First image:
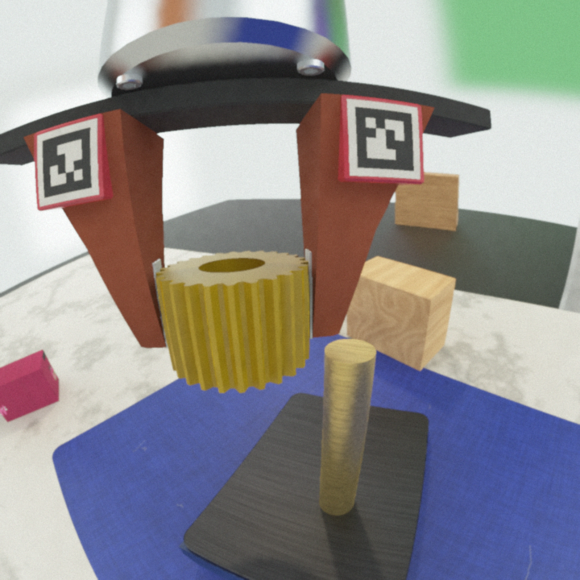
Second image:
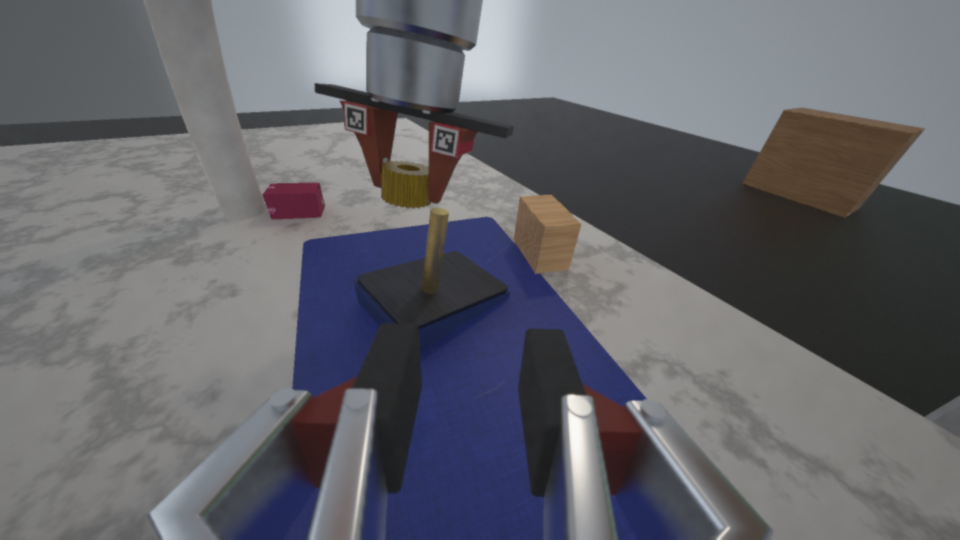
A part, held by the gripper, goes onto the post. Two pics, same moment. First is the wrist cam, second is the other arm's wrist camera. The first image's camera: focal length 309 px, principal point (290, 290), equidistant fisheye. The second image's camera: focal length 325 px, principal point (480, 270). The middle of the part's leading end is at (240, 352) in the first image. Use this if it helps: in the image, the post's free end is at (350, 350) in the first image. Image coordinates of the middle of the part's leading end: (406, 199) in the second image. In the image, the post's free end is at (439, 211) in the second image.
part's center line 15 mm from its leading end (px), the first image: (234, 298)
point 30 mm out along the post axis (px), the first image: (353, 234)
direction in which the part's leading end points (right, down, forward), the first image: [0.03, 0.96, 0.29]
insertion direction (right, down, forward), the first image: [0.03, 0.96, 0.29]
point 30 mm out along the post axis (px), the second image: (445, 169)
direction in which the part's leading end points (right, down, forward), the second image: [-0.18, 0.85, 0.49]
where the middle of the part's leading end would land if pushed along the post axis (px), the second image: (406, 199)
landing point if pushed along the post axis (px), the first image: (240, 353)
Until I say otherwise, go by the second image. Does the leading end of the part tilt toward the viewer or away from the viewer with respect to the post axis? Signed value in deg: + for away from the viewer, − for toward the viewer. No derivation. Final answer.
0
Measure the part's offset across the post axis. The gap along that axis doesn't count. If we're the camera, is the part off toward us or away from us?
away from us
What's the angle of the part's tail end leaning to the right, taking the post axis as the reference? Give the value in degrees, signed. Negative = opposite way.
0
